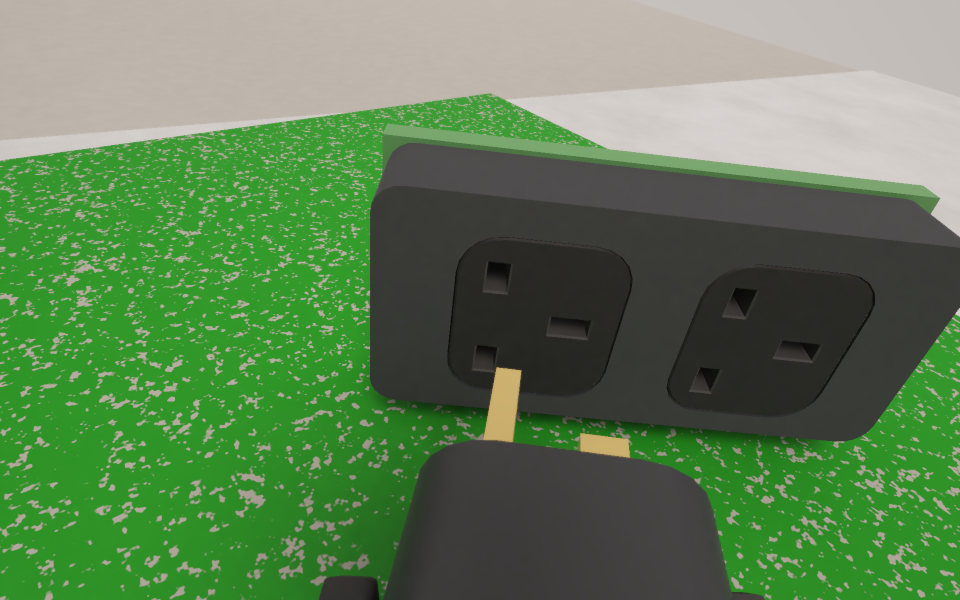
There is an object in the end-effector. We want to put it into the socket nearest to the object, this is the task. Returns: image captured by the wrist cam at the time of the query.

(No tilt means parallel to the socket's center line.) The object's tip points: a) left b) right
b

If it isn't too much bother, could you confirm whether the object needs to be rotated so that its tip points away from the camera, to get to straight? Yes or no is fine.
No

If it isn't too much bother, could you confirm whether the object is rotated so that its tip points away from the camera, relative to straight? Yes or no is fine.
Yes

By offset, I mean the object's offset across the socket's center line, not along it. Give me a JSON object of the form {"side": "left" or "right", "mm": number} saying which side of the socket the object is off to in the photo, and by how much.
{"side": "right", "mm": 2}

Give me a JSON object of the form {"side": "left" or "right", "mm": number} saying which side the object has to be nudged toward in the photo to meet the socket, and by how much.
{"side": "left", "mm": 2}

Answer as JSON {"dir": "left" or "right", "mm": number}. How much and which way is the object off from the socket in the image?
{"dir": "right", "mm": 2}

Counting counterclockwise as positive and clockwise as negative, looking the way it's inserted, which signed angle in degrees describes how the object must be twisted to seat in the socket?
-4.3°
